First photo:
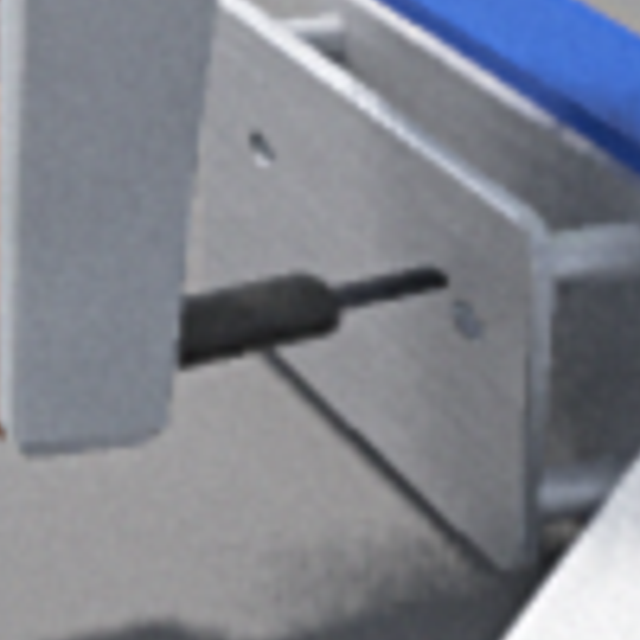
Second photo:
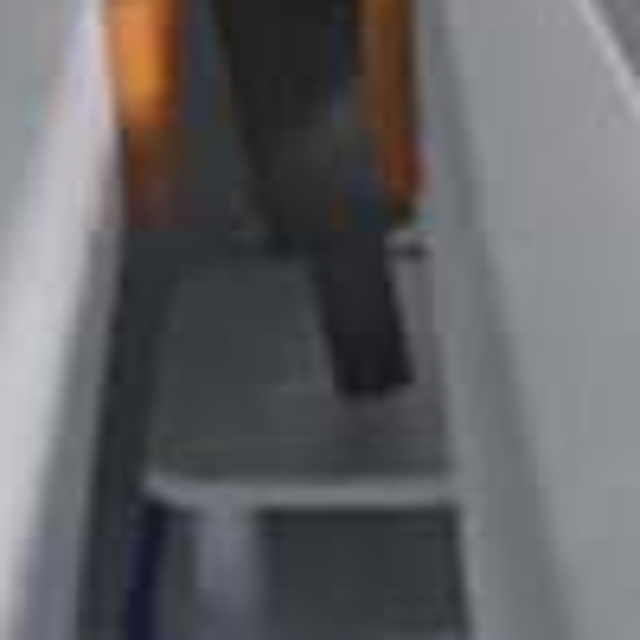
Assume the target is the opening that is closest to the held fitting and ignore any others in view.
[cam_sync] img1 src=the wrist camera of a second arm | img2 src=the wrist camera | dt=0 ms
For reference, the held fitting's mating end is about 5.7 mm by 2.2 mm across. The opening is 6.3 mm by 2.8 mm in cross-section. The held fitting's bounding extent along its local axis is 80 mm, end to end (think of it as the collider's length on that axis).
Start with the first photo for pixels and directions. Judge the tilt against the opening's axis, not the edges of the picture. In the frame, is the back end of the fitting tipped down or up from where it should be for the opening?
down
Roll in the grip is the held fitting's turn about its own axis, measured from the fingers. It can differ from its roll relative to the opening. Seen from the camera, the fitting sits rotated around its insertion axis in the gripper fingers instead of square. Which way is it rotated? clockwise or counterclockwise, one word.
counterclockwise
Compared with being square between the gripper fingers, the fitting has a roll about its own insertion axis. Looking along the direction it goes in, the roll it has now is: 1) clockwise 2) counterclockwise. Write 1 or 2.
2
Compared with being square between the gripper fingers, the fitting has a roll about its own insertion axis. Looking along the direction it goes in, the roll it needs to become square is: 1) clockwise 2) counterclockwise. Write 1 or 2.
1
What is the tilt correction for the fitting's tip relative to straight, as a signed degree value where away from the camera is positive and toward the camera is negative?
-7.5°
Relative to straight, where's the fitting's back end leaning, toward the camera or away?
It's leaning toward the camera.
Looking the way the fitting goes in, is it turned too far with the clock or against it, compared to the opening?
Against it
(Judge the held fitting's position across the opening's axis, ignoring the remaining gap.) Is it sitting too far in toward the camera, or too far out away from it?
Too far out away from it
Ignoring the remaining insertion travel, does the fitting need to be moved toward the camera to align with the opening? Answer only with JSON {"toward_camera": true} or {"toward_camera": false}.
{"toward_camera": true}
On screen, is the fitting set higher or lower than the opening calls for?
higher
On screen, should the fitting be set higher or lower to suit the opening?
lower
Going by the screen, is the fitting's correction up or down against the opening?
The correction is down on the screen.
